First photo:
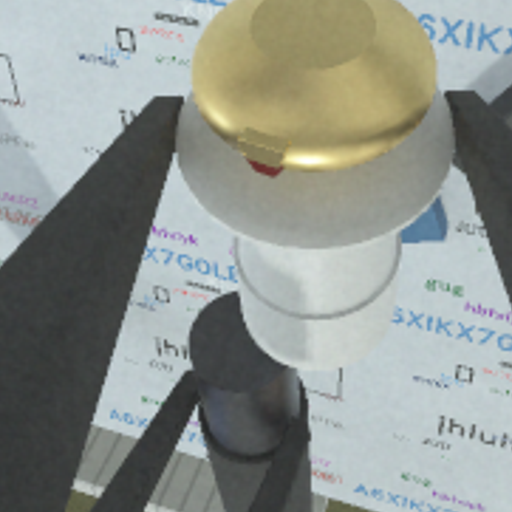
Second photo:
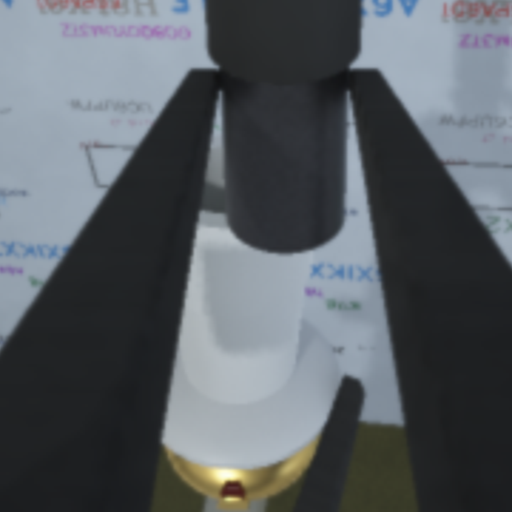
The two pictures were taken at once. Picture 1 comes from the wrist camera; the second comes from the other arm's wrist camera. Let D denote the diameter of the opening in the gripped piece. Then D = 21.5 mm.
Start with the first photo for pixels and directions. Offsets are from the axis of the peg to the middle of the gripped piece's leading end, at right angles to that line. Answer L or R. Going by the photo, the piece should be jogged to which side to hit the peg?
L
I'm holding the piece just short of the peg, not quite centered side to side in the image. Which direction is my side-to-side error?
Rightward.
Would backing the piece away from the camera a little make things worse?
Yes
